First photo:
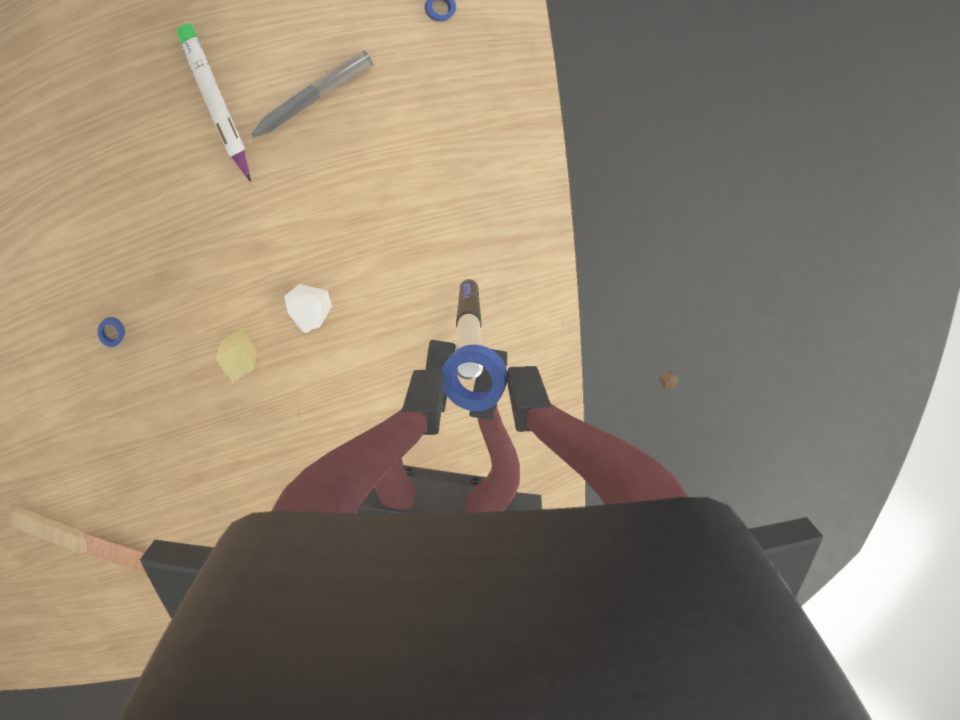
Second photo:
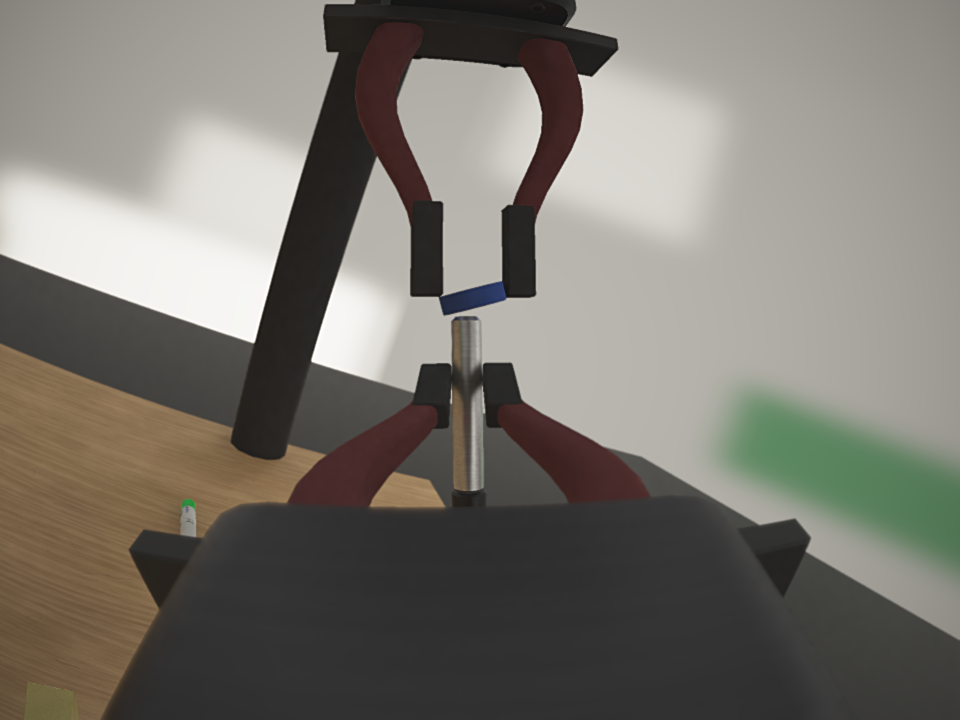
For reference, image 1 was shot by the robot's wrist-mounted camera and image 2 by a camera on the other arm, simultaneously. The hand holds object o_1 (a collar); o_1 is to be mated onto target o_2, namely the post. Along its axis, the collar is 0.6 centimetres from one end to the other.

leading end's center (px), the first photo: (476, 374)
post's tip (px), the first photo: (468, 367)
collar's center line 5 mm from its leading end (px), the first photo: (472, 380)
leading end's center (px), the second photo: (475, 307)
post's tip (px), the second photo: (466, 316)
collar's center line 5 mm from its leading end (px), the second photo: (470, 291)
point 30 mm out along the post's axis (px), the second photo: (465, 220)
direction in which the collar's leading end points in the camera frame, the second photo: [0.25, 0.96, 0.13]
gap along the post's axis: 0.26 cm
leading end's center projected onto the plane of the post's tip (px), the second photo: (475, 316)
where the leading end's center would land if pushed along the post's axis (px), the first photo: (476, 371)
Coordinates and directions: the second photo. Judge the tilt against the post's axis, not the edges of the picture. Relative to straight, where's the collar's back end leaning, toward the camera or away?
It's leaning toward the camera.
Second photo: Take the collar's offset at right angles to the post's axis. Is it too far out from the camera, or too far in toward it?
Too far in toward the camera, 0.9 mm.
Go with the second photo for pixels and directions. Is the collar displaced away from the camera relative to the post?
No
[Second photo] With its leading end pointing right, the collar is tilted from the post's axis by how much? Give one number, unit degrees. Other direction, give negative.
14
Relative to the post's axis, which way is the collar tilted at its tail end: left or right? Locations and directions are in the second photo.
left
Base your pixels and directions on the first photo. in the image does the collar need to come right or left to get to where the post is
left
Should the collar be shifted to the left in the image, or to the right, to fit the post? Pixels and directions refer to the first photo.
It should be shifted to the left.
